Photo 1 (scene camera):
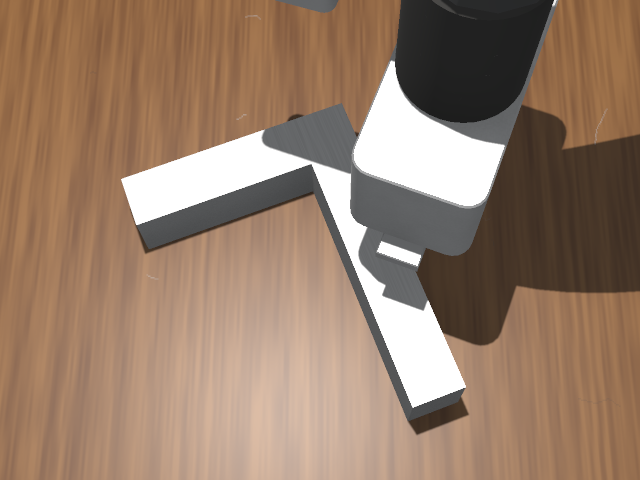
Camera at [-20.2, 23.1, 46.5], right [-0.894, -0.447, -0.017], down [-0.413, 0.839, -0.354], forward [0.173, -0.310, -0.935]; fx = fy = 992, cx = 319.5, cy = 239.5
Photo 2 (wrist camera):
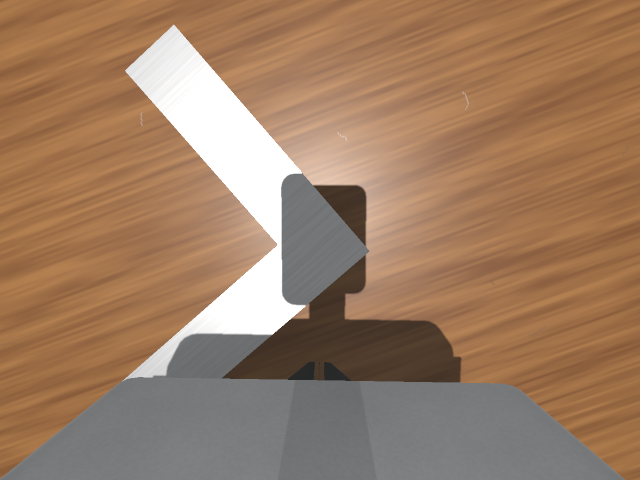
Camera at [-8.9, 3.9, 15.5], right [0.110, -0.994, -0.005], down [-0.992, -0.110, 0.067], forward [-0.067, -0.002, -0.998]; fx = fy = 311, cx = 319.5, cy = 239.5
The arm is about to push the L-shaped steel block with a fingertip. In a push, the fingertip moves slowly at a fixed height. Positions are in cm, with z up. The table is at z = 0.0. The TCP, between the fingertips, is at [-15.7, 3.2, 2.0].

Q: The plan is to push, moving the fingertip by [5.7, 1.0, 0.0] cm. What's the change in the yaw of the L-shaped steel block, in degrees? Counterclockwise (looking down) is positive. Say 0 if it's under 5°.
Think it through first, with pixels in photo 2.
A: The push goes from [319, 371] to [310, 243].
In photo 2, it goes mostly up.
The center of mass is at [226, 267].
The push's line passes right of the center of mass.
Pushing up, right of the center of mass, turns it counterclockwise.
Answer: 15

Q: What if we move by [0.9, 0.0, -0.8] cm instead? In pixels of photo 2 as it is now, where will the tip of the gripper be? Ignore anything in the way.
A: [321, 345]

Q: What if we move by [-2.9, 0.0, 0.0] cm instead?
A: [312, 432]

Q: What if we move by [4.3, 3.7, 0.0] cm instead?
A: [245, 267]

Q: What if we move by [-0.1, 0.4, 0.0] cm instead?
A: [310, 372]

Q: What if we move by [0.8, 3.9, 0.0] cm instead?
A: [233, 345]
